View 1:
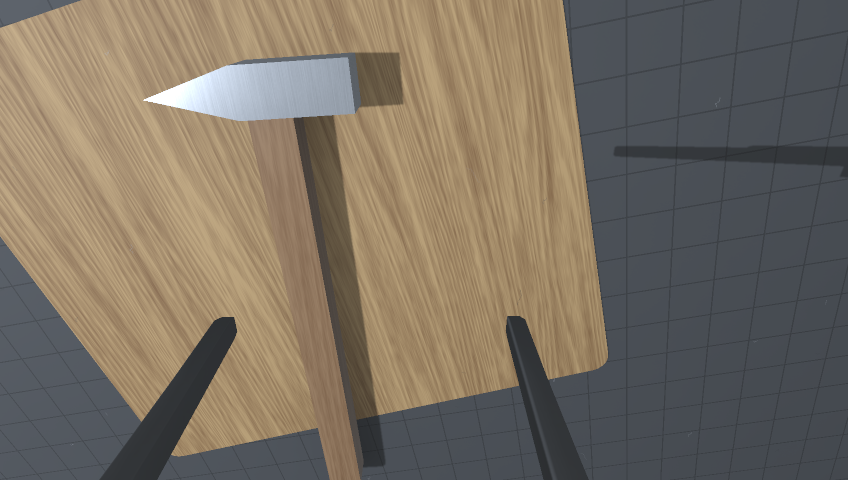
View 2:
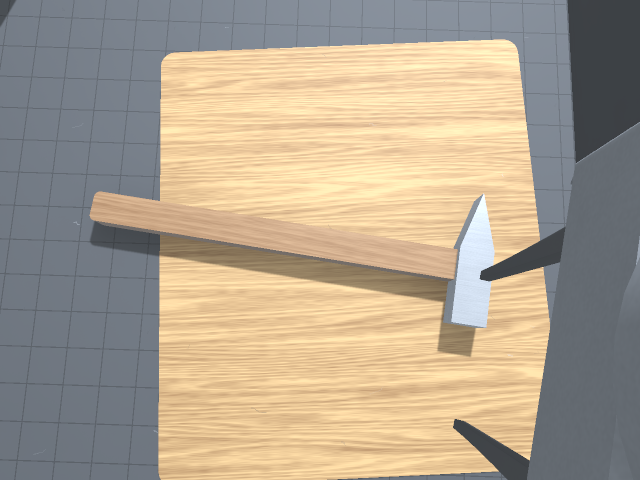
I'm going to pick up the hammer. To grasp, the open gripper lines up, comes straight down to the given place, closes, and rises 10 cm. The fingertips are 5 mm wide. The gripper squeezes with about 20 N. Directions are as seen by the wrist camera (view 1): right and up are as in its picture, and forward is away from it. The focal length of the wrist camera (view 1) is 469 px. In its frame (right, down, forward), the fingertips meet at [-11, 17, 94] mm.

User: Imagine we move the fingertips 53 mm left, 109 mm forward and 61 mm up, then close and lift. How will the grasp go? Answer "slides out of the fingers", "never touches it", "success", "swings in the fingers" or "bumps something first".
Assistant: success
